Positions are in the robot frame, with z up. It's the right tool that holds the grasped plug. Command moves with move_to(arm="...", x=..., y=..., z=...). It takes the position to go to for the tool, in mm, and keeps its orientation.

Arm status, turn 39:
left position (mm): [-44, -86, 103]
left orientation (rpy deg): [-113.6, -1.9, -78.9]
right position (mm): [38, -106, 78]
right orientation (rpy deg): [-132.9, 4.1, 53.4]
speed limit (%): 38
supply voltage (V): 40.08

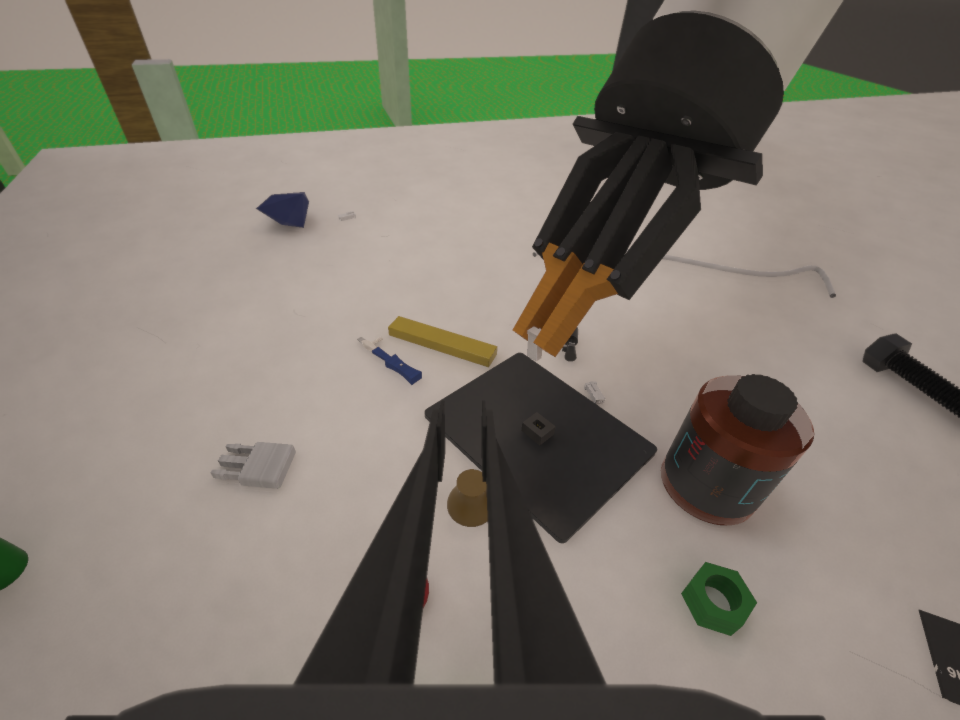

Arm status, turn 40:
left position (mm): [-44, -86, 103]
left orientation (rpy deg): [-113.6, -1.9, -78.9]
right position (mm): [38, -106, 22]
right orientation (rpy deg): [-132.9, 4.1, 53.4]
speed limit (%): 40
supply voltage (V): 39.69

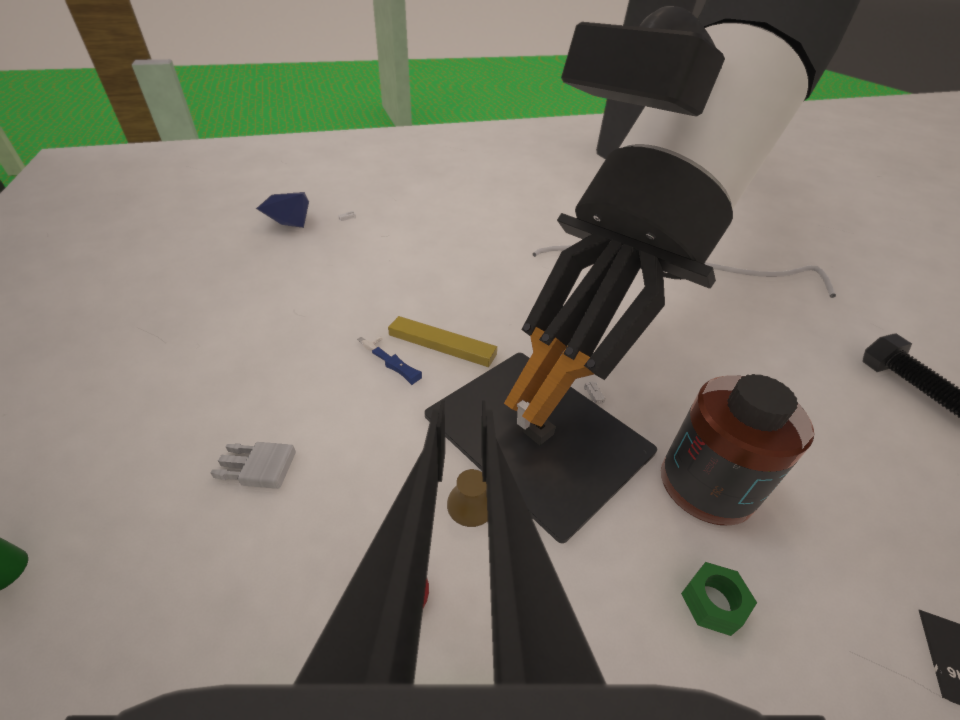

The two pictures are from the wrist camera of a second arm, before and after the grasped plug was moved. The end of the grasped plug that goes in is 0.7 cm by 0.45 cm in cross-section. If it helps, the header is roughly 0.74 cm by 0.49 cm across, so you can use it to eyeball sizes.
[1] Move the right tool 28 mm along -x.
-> move_to(arm="right", x=10, y=-106, z=22)
